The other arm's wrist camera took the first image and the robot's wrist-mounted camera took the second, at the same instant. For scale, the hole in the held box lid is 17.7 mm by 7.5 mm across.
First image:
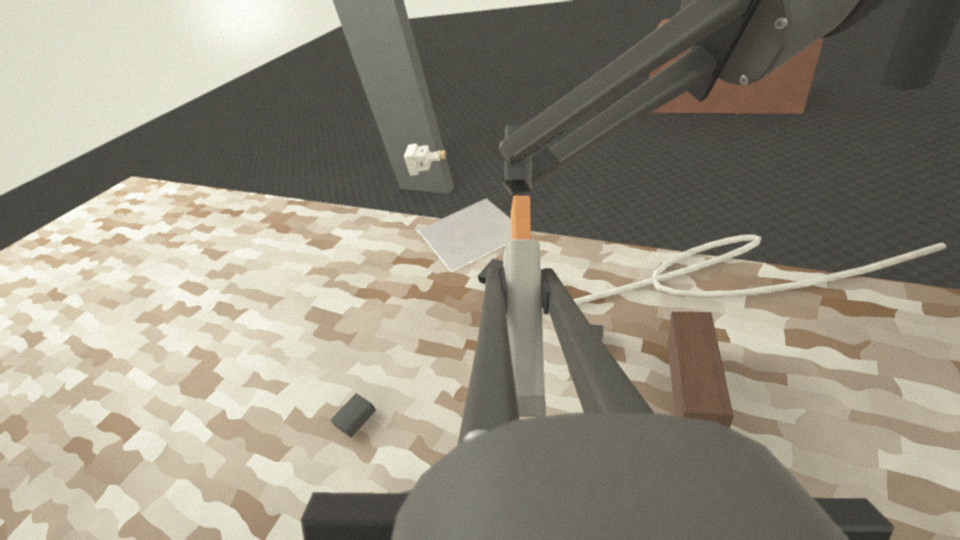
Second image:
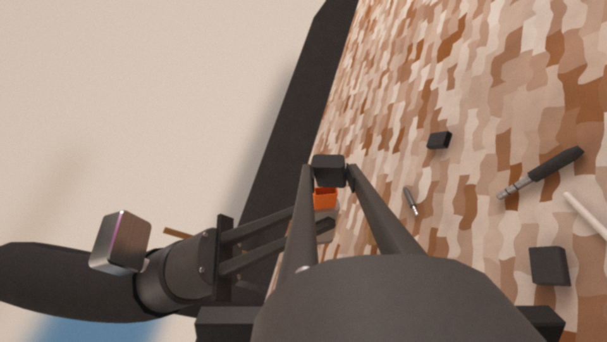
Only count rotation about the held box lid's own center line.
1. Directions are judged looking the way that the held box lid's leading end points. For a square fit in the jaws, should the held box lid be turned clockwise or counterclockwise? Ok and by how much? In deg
counterclockwise, 9 degrees
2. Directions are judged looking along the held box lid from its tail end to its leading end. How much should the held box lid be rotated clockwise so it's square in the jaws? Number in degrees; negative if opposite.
-9
